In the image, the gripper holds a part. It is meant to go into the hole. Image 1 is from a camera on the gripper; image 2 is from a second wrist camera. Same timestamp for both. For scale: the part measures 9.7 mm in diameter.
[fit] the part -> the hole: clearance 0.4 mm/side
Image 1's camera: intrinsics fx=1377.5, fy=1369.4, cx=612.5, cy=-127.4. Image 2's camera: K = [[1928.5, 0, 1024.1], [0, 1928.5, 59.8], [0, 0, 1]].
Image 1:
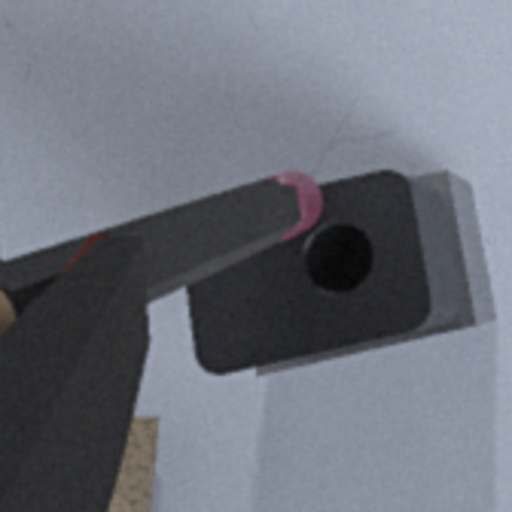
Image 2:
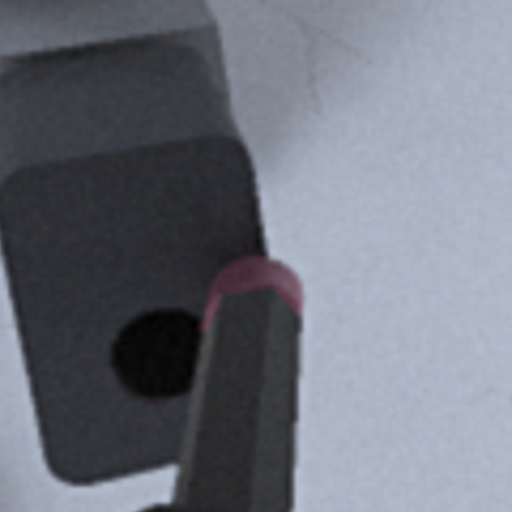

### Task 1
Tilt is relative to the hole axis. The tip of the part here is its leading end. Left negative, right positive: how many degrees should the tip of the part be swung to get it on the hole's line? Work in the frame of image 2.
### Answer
-8°

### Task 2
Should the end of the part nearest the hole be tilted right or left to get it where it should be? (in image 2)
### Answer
left

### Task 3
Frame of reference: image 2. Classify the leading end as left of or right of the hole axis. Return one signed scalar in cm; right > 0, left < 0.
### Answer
1.05

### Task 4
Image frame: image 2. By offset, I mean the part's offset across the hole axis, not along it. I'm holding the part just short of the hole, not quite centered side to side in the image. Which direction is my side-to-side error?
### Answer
Rightward.

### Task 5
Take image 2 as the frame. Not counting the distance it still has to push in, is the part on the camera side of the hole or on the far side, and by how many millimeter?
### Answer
On the camera side, 4.0 mm.

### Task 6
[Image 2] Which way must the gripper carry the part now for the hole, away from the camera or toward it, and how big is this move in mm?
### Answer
Away from the camera, 4.0 mm.

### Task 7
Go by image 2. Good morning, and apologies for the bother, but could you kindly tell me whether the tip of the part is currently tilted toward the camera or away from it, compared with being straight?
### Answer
Away

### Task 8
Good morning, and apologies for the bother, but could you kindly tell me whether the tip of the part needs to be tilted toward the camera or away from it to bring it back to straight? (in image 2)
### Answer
Toward
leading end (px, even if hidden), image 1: [293, 201]
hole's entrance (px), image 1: [338, 258]
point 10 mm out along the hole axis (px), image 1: [324, 257]
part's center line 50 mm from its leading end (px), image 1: [172, 249]
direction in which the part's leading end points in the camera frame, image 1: [0.06, 0.12, 0.99]
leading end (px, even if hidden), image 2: [257, 296]
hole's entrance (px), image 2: [165, 355]
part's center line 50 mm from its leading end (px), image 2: [235, 473]
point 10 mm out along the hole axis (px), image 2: [174, 392]
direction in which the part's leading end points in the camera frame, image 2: [-0.33, -0.19, 0.92]
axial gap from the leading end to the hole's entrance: 0.14 cm
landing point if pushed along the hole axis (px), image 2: [255, 291]
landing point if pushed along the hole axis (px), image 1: [295, 201]

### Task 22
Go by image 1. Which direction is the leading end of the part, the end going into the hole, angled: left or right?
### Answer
right

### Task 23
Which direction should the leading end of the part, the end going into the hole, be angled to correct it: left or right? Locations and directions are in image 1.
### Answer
left

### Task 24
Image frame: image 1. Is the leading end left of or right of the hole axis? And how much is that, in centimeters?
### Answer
left, 0.72 cm

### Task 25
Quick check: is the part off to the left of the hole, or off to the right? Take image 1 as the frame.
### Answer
It's off to the left.
